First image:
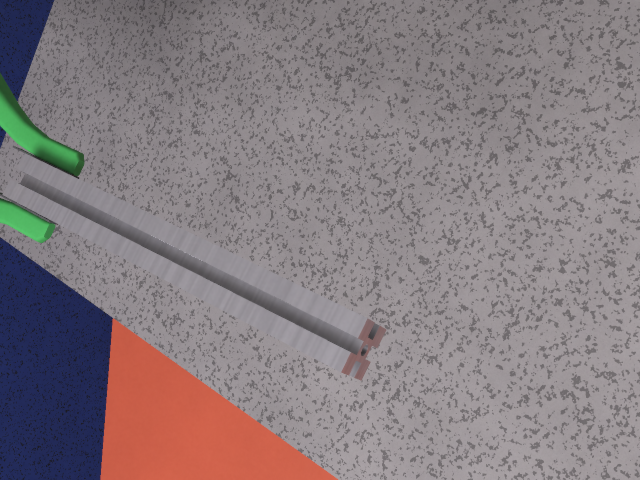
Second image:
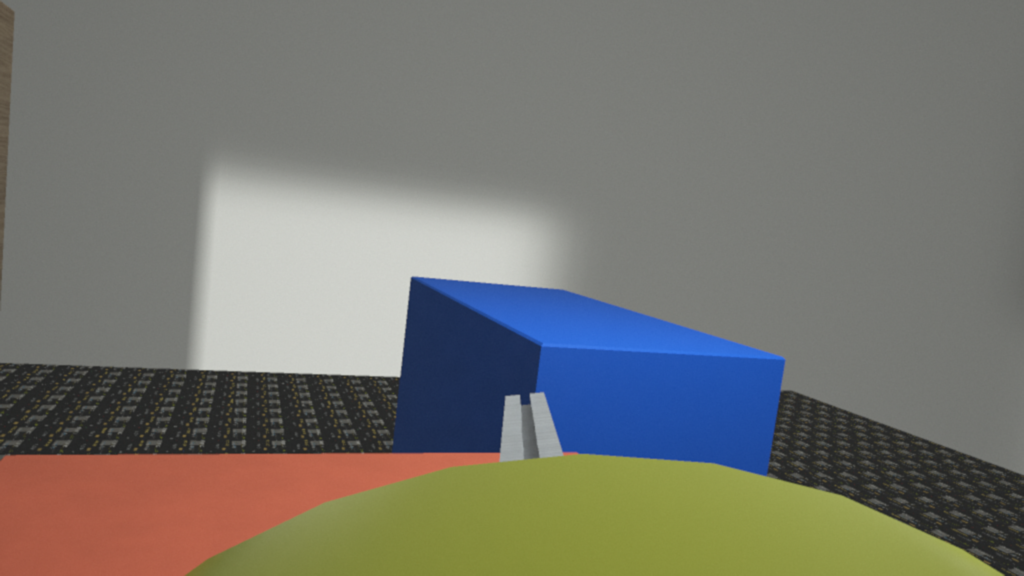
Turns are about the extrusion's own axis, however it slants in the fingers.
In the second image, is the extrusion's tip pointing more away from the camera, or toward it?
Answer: Away
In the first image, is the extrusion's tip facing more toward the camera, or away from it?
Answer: Toward
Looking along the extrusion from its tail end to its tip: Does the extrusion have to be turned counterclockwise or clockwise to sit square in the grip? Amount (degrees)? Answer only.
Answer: 5° clockwise
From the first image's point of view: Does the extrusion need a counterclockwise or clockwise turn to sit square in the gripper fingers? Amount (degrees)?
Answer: 5° counterclockwise
